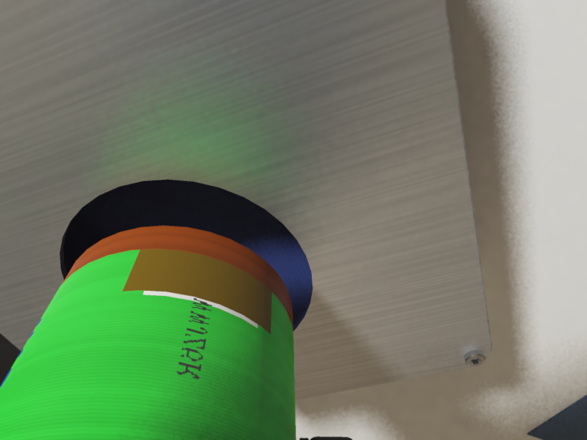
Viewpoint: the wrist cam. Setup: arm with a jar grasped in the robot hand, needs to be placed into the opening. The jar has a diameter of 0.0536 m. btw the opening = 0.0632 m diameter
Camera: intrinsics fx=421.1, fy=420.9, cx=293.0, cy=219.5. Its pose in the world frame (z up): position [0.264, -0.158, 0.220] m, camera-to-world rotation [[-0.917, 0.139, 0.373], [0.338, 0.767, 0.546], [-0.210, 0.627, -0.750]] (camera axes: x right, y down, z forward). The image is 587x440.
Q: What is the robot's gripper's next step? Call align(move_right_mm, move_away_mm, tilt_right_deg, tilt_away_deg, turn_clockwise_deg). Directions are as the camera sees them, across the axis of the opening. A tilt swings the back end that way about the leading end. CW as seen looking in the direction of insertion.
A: align(-0.3, -1.5, -2, 1, 0)

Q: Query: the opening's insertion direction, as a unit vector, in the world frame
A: [0.21, 0.00, -0.98]

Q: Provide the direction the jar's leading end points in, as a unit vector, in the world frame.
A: [0.24, -0.01, -0.97]

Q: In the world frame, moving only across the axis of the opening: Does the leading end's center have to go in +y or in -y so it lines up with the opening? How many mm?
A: 1.4 mm -y

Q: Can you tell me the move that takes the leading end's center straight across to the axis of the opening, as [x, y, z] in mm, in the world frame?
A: [-0.7, -1.4, -0.2]

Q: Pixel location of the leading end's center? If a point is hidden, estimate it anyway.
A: [183, 308]

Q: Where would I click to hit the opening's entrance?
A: [188, 286]

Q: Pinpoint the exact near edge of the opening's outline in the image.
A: [218, 187]

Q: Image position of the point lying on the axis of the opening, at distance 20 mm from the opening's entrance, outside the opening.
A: [169, 352]

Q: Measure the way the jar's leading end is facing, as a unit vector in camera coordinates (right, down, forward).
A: [-0.02, -0.59, 0.81]

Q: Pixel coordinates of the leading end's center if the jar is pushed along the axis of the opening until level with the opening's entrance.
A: [188, 291]

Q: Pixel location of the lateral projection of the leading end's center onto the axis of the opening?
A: [183, 303]

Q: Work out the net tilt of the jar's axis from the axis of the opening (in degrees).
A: 2
